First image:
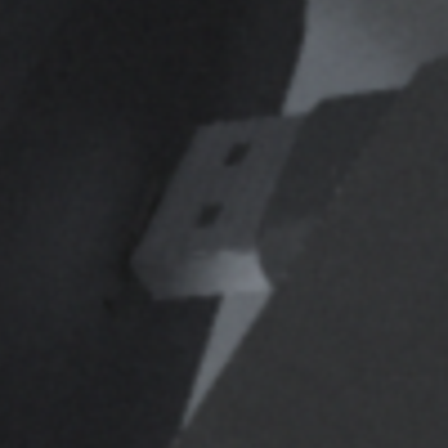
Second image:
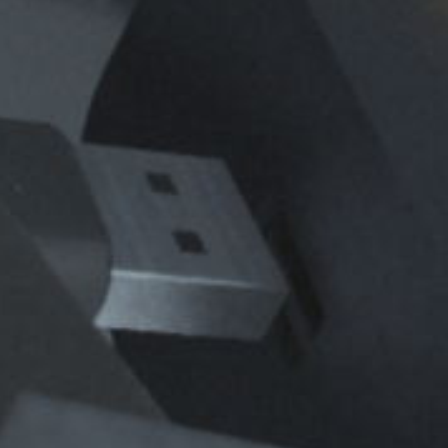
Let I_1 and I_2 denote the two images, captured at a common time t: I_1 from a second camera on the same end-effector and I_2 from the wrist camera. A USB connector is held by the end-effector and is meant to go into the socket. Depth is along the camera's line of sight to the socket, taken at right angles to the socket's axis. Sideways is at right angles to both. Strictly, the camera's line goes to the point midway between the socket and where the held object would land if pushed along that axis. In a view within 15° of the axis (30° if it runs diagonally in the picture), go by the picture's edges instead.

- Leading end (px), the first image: (177, 209)
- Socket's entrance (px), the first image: (146, 244)
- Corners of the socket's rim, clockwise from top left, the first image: (161, 155), (186, 191), (130, 342), (101, 303)
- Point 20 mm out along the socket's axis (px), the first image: (377, 196)
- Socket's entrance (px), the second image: (280, 278)
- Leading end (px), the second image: (242, 247)
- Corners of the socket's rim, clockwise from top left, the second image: (271, 187), (327, 319), (290, 376), (239, 241)
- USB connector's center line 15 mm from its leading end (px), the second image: (21, 224)
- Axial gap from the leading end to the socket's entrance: 2 mm
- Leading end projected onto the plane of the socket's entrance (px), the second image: (269, 253)
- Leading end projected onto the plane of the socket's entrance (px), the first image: (157, 213)
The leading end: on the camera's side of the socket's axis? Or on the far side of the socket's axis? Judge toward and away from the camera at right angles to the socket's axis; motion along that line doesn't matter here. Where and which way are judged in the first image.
Far side
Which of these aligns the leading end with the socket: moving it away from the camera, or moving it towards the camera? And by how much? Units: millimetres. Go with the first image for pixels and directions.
Towards, 1 mm
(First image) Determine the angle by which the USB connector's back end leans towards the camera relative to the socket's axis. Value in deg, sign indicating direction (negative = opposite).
6.2
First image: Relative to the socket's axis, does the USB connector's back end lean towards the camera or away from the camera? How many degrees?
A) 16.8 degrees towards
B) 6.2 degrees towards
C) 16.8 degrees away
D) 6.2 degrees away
B
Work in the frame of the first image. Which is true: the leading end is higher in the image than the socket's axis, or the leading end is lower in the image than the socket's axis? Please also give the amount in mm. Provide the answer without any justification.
Higher, 2 mm
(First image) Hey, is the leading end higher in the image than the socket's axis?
Yes
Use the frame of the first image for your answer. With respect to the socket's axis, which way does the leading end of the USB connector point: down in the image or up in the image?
Up
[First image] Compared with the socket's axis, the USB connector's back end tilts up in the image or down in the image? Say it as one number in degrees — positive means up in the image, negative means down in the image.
-4.0
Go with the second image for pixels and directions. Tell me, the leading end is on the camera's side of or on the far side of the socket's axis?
Far side
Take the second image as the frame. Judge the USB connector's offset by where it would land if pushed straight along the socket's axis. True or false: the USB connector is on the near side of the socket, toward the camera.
False
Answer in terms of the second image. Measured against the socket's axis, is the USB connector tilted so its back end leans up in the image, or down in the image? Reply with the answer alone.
Down
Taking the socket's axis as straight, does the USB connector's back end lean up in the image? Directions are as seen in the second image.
No
